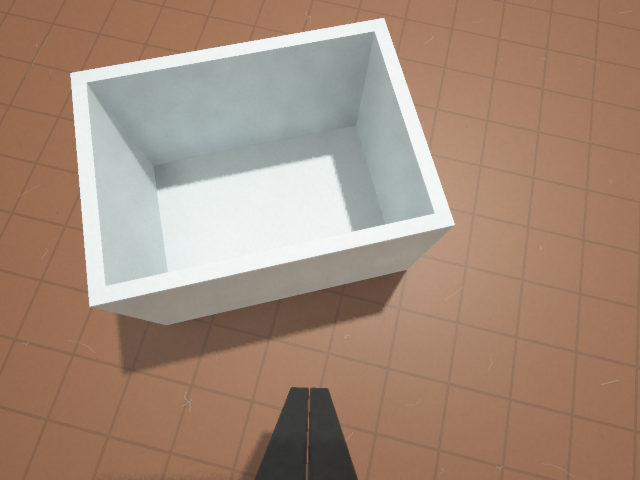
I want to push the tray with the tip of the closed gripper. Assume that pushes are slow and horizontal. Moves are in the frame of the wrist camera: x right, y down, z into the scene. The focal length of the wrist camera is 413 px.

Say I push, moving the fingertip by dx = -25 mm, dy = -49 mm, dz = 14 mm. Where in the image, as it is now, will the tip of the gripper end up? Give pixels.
(216, 194)

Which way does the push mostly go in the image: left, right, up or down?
up

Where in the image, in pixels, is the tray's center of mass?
(266, 192)

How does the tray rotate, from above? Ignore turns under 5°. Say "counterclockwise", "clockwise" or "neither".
clockwise
